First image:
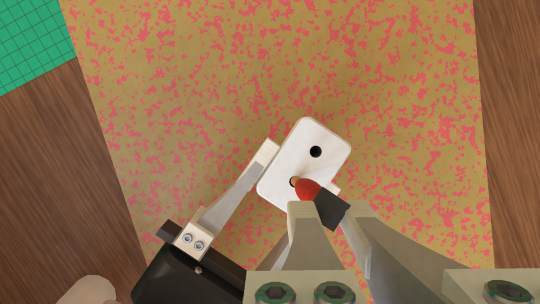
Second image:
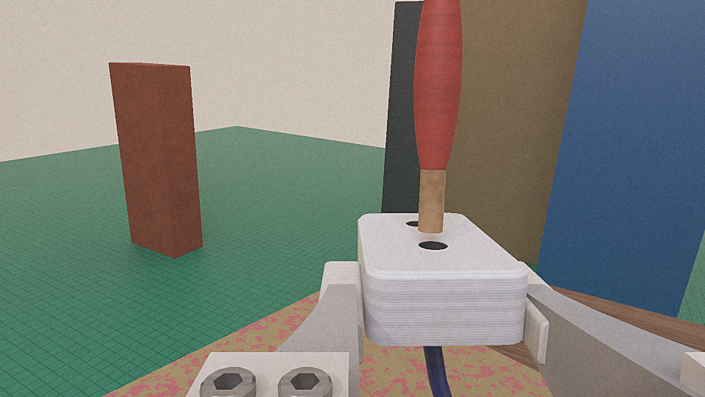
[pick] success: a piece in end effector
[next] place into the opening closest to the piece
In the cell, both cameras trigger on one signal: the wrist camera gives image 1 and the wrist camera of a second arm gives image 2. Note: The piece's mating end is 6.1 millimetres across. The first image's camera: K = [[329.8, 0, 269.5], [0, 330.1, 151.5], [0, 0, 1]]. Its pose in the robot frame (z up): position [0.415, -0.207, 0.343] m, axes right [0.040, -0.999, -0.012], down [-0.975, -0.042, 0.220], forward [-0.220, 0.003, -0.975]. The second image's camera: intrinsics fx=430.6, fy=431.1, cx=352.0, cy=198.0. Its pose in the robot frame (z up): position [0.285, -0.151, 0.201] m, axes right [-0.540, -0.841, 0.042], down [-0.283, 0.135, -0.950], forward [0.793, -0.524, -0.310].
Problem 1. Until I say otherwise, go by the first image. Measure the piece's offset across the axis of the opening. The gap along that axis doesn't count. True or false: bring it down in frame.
True
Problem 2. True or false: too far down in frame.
False
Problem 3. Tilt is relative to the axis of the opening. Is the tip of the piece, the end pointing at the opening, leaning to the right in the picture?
No
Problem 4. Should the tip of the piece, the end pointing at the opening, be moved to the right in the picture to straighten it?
Yes
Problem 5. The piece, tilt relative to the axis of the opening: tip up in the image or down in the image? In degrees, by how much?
down, 3 degrees
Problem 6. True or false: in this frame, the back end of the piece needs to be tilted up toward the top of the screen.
False
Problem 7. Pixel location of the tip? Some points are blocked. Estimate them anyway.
[296, 180]
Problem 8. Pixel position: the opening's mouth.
[295, 181]
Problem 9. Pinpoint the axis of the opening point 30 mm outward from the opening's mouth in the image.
[301, 193]
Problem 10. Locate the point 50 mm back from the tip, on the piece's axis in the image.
[315, 197]
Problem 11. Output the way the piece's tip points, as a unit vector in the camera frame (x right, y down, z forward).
[-0.09, -0.05, 0.99]
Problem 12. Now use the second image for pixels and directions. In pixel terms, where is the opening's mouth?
[433, 245]
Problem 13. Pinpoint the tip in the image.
[430, 231]
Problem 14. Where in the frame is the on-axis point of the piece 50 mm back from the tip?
[440, 22]
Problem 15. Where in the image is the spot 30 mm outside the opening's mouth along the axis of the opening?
[437, 122]
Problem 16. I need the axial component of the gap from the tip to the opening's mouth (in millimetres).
3.4 mm
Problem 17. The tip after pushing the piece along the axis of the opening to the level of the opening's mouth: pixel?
[429, 244]
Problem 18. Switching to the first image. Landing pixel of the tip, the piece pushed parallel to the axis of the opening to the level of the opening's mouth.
[295, 179]
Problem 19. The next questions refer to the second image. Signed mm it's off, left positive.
0.8 mm
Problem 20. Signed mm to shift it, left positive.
-0.8 mm
